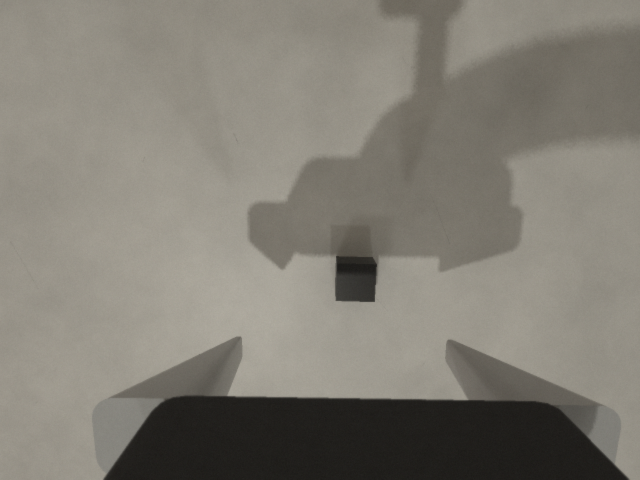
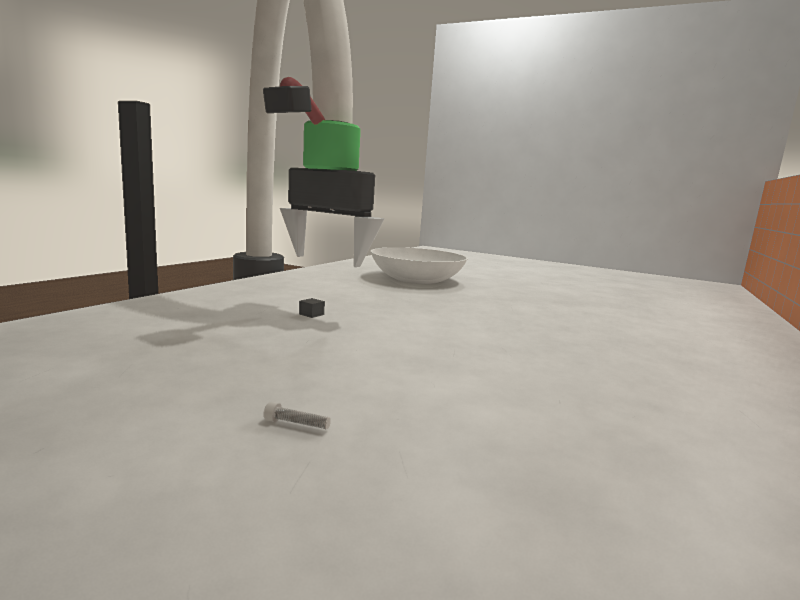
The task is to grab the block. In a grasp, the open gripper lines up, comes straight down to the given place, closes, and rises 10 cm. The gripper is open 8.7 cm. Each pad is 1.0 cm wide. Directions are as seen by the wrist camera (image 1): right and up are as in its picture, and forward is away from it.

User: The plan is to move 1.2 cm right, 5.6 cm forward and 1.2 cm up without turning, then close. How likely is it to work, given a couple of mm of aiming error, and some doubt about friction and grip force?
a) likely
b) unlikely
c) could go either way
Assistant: c
